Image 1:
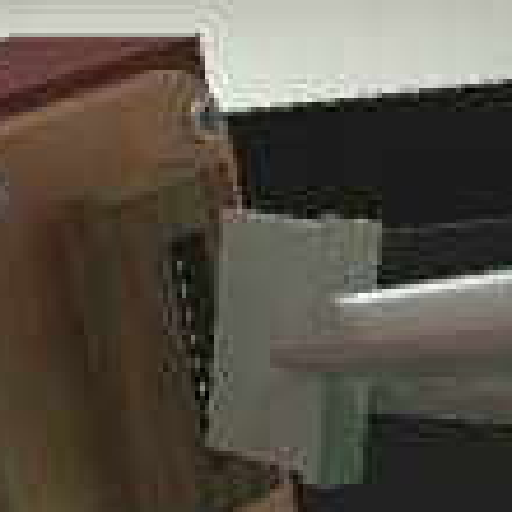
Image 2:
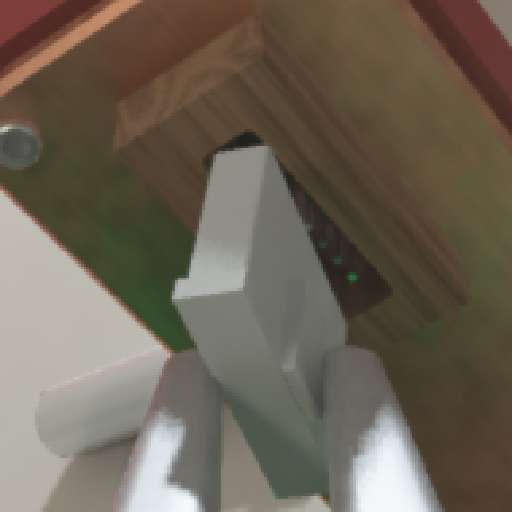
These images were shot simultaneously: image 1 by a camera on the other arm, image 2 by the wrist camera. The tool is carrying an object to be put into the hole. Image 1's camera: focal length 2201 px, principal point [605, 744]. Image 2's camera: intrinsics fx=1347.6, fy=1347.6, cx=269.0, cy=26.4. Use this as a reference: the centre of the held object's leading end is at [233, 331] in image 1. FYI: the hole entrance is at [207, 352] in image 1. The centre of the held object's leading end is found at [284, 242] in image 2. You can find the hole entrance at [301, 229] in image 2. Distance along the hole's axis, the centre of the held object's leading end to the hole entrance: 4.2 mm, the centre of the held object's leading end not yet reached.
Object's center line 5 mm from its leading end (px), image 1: [265, 337]
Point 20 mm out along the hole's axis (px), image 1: [370, 366]
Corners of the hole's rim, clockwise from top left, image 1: [166, 242], [203, 227], [245, 455], [210, 474]
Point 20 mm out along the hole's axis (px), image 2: [321, 386]
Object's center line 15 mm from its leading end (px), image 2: [264, 379]
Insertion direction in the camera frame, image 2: [-0.06, -0.49, 0.87]
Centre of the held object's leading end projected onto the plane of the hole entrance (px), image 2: [280, 213]
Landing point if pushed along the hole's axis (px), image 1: [199, 328]

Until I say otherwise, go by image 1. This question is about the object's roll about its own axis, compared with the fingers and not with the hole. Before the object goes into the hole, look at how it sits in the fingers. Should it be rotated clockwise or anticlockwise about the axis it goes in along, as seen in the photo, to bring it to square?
It should be rotated clockwise.

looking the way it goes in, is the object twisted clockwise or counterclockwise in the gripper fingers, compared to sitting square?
counterclockwise

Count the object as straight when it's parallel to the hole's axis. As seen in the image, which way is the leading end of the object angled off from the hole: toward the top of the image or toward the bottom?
top

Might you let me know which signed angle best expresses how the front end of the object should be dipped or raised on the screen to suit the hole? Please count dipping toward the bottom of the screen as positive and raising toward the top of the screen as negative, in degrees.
+4°

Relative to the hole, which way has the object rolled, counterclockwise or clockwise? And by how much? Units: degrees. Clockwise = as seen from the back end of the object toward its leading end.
Clockwise, 17 degrees

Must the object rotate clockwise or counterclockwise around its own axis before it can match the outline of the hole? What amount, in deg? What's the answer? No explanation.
Counterclockwise, 17 degrees

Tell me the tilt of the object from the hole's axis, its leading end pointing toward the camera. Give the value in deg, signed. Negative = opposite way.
-12

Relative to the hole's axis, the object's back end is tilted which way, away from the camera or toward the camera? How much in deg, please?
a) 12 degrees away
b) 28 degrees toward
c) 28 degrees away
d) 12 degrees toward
d

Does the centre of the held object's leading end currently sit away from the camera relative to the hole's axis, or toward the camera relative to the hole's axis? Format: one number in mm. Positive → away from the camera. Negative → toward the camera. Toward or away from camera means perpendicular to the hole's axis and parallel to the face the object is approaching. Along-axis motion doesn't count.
-1.3

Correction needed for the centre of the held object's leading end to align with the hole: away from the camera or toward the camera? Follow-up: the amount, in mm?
Away, 1.3 mm

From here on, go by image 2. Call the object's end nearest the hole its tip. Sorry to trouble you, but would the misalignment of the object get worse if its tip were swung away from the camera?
No

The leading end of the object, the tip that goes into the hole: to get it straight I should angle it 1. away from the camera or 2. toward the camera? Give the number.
1

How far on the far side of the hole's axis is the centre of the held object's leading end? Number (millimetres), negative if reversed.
-2.0
